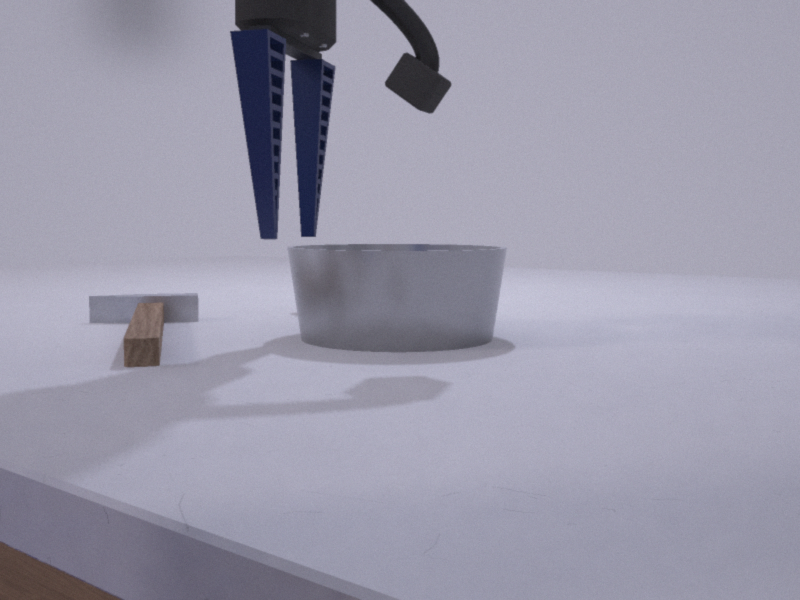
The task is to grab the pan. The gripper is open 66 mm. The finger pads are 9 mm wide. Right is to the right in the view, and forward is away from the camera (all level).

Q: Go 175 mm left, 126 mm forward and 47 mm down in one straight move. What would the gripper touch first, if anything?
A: Nothing
